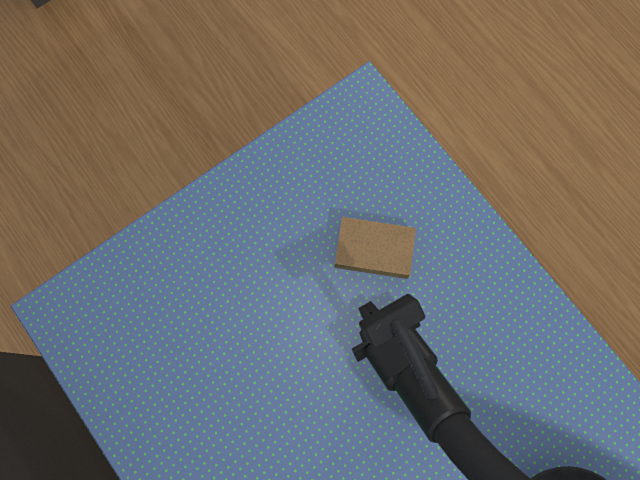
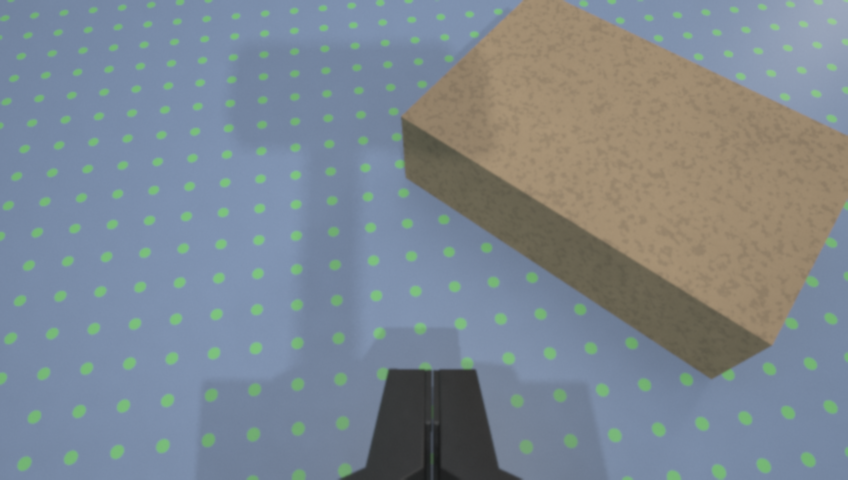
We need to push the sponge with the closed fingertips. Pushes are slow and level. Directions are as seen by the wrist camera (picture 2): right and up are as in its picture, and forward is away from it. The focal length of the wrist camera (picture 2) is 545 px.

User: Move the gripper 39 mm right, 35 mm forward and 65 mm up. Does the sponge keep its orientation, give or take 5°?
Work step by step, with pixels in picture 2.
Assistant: The push goes from (432, 400) to (569, 129).
In picture 2, it goes mostly up.
The center of mass is at (615, 164). Projected to the push's height, it's at (613, 168).
The push's line passes left of the center of mass.
Pushing up, left of the center of mass, turns it clockwise.
Answer: No.

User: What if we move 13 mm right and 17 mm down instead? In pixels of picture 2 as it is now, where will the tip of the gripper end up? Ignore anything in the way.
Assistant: (494, 478)
